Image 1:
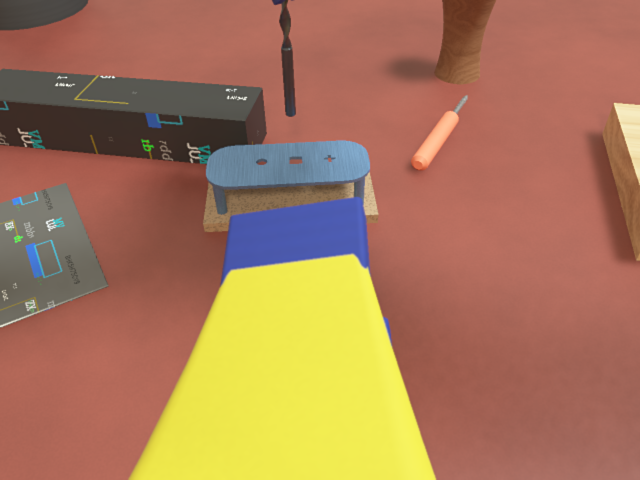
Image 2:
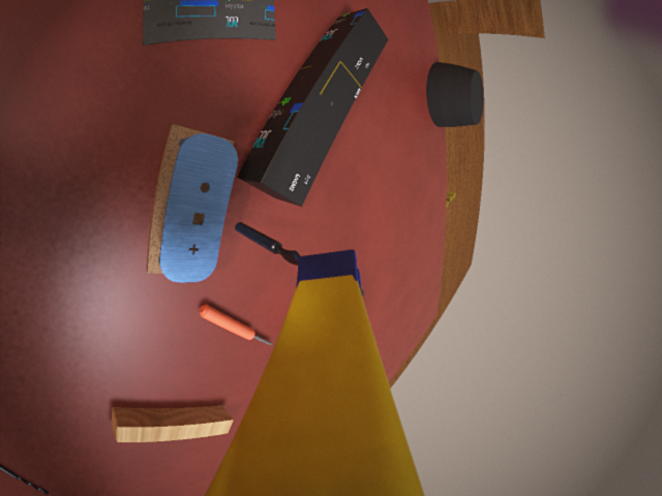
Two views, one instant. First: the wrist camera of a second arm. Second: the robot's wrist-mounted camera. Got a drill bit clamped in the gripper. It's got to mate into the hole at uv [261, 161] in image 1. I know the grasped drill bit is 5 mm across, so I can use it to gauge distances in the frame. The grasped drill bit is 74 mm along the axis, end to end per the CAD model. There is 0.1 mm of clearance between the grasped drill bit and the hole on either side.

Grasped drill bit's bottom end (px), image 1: [290, 114]
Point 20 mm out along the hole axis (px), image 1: [257, 124]
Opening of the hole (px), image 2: [205, 187]
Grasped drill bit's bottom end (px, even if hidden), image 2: [239, 226]
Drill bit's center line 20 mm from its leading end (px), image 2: [260, 238]
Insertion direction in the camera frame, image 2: [-0.71, -0.31, 0.63]
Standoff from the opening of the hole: 14.7 mm
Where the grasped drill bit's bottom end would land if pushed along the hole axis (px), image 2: [226, 219]
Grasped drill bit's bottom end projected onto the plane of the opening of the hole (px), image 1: [292, 141]

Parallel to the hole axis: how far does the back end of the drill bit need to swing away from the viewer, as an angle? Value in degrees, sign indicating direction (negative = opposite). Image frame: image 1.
0.0

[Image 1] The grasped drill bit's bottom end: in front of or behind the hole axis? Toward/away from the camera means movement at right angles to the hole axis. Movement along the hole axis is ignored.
Behind

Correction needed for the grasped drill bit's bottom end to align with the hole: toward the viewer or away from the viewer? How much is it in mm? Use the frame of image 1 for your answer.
15.3 mm toward

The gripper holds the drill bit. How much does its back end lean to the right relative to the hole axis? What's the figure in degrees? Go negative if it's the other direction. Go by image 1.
0.0

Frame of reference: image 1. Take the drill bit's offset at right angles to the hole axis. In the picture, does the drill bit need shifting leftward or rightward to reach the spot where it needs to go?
It needs shifting leftward.

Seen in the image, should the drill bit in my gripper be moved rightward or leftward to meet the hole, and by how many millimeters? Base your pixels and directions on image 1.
Leftward, 15.3 mm
